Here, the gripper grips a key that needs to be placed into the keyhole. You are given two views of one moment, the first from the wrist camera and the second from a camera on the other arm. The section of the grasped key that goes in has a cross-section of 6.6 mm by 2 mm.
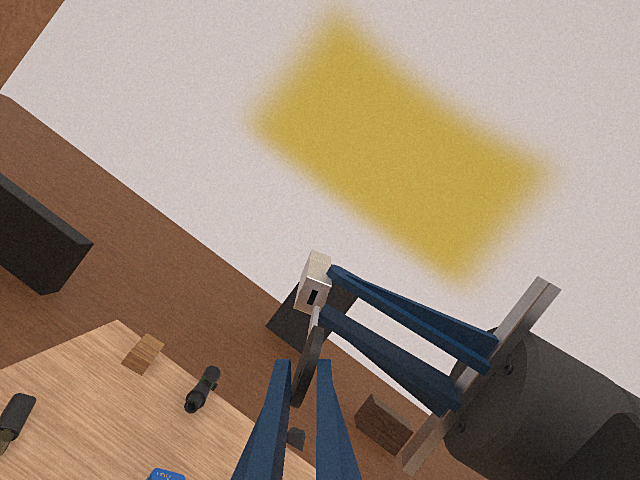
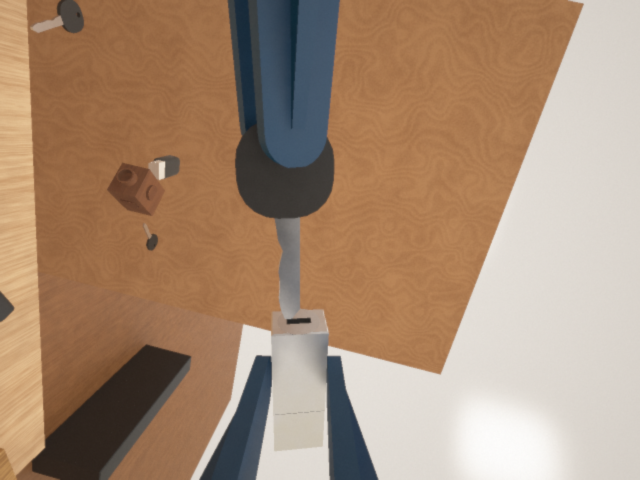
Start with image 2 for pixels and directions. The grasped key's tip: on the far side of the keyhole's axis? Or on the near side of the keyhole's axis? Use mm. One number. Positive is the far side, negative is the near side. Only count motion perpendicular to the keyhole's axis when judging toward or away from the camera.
-3
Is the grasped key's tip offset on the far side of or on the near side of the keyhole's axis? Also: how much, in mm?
Near side, 3 mm
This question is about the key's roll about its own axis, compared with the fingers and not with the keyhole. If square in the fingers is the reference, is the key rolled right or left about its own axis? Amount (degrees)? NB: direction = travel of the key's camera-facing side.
Left, 20°
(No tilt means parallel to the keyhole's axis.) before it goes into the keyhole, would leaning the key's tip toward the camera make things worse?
yes
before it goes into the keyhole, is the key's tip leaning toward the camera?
yes
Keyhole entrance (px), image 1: (312, 297)
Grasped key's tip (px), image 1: (315, 309)
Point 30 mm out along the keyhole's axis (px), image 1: (308, 330)
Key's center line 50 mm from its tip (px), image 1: (303, 383)
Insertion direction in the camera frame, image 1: [0.02, -0.22, 0.97]
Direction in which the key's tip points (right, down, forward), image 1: [0.06, -0.22, 0.97]
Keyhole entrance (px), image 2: (298, 321)
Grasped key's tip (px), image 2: (288, 316)
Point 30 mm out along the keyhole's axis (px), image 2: (299, 225)
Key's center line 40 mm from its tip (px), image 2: (285, 174)
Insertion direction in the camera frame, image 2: [-0.03, 0.92, 0.39]
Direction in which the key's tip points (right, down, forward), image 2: [-0.02, 0.93, 0.36]
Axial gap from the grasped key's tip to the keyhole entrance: 4 mm
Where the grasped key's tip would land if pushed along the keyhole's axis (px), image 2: (288, 327)
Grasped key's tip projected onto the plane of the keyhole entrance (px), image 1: (315, 306)
